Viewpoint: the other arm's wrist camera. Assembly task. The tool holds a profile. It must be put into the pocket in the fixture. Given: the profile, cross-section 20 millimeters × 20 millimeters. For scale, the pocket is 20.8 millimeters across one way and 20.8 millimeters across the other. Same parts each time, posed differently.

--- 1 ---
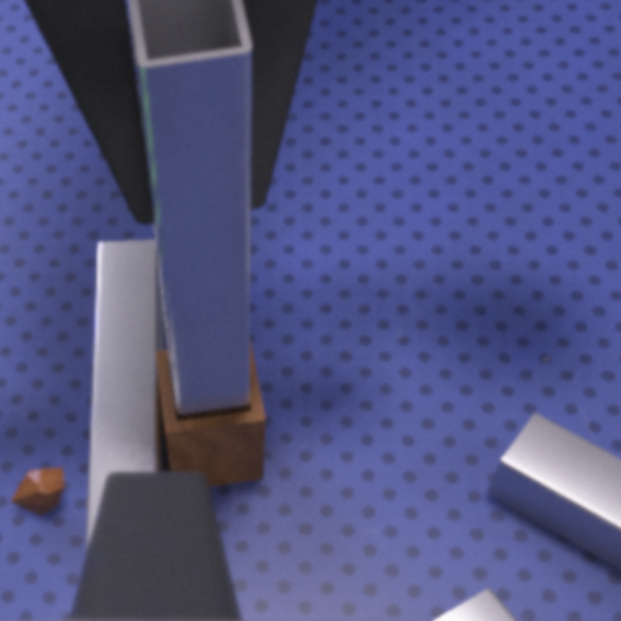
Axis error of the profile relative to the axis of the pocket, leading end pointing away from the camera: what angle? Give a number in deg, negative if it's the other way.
0
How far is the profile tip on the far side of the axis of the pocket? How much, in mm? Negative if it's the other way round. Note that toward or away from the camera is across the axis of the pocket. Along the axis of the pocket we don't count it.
0.0
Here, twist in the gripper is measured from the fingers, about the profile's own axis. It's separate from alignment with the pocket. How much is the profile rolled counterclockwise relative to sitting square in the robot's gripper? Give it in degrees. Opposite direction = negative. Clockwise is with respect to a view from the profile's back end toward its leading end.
0
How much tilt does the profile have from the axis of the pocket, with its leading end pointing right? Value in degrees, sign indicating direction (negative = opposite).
0
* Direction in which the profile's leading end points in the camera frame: [0.08, 0.45, 0.89]
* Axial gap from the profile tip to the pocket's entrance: 3.0 mm

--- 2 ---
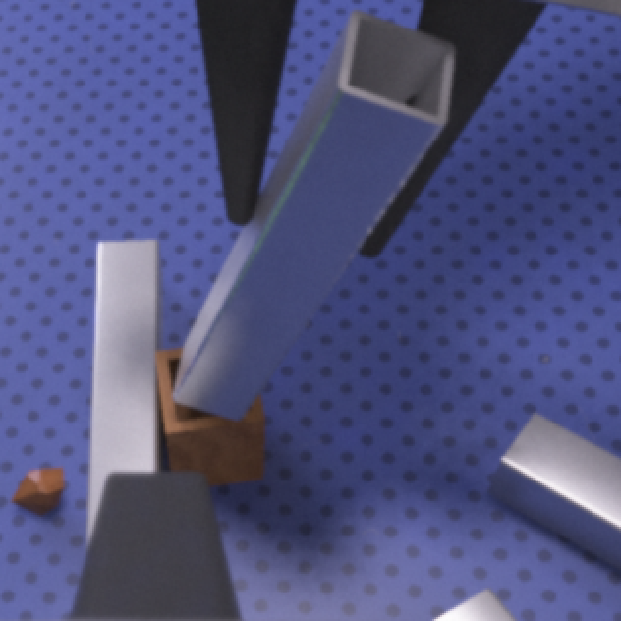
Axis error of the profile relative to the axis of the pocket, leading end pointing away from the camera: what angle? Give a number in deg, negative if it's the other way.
5
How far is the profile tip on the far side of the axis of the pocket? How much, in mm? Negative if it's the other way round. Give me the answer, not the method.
-1.9
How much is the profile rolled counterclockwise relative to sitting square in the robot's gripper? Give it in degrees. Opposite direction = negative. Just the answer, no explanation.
11
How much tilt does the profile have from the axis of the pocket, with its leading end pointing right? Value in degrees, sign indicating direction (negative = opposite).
-18
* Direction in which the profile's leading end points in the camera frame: [-0.23, 0.37, 0.90]
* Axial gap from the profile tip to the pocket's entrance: 4.9 mm

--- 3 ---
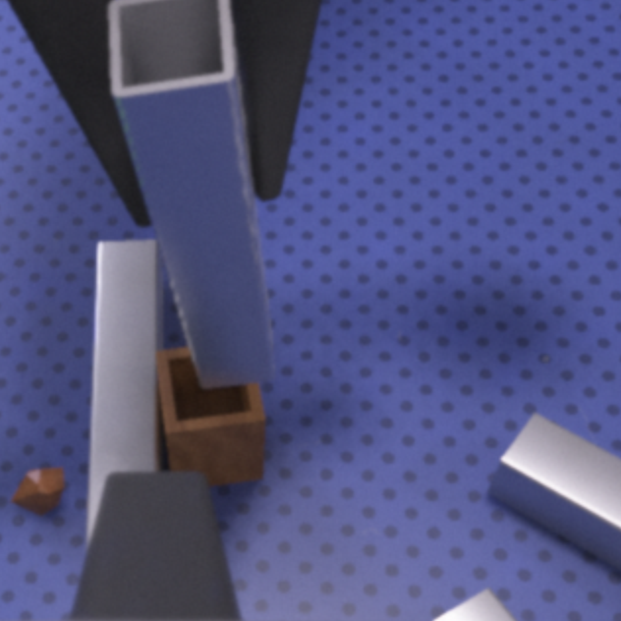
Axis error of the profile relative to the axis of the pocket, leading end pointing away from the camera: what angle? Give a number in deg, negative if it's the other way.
8
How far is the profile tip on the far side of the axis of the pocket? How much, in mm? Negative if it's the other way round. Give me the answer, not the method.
1.5
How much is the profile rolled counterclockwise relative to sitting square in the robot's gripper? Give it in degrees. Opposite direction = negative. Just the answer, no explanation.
-10
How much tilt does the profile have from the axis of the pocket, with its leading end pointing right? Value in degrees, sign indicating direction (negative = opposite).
5
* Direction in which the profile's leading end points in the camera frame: [0.17, 0.31, 0.94]
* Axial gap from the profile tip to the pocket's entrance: 13.7 mm

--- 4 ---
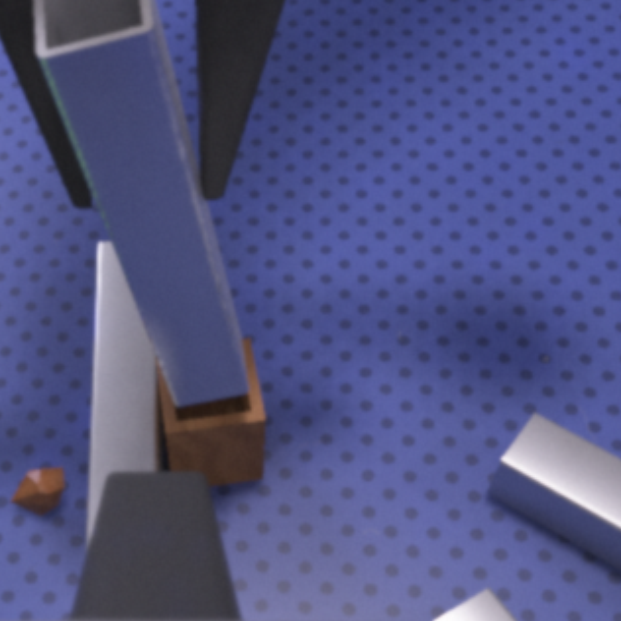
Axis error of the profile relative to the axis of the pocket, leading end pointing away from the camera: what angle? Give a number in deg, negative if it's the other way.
1
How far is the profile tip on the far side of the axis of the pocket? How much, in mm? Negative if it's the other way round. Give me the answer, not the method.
-3.1
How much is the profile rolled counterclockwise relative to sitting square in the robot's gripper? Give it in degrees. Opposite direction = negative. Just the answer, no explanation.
0
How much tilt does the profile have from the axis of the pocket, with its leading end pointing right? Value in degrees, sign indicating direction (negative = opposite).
8
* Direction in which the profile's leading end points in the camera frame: [0.22, 0.42, 0.88]
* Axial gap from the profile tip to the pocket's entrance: 12.8 mm

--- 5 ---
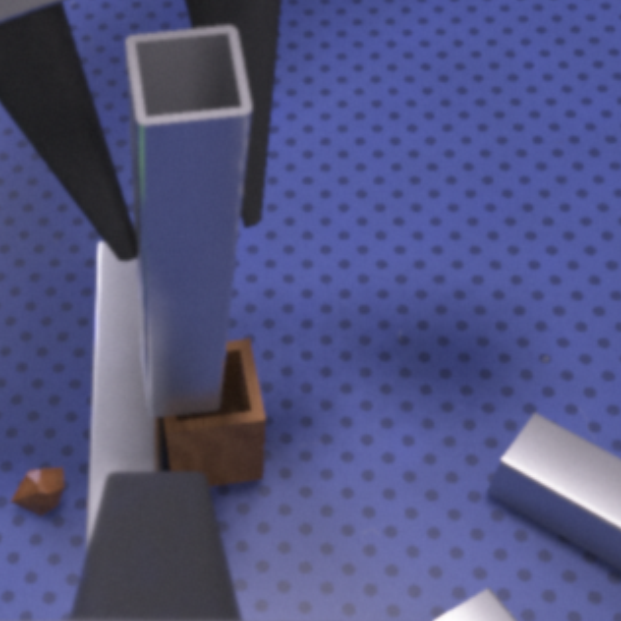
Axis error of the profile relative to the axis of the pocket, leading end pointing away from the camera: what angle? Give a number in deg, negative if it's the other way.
6
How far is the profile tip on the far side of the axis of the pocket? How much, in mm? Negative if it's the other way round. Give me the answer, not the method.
0.8
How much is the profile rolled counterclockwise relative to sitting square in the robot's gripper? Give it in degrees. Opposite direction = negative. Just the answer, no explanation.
-1
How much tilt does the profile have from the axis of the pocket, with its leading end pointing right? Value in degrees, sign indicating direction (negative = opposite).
-3
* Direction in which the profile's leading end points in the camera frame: [0.01, 0.36, 0.93]
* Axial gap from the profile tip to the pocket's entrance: 1.7 mm
